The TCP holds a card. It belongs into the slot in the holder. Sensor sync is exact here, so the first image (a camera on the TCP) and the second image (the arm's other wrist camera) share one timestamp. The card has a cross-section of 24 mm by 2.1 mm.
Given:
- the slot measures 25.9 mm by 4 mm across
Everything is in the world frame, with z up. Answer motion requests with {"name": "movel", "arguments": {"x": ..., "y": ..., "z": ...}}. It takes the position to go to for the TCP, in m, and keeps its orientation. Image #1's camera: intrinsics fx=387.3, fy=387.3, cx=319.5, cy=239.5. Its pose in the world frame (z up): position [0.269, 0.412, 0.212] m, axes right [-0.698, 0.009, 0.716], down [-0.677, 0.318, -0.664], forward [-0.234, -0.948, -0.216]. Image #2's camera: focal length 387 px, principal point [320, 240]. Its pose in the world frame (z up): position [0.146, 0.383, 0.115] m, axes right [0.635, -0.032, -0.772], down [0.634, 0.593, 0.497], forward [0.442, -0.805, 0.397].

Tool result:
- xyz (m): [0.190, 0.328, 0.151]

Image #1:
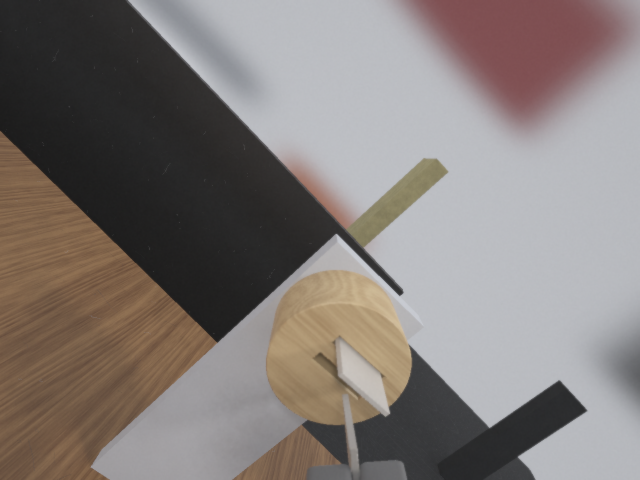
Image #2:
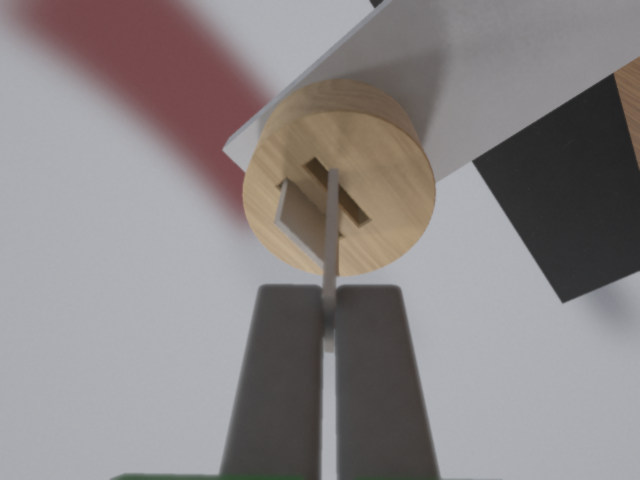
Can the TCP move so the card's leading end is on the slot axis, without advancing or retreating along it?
{"name": "movel", "arguments": {"x": 0.196, "y": 0.328, "z": 0.154}}
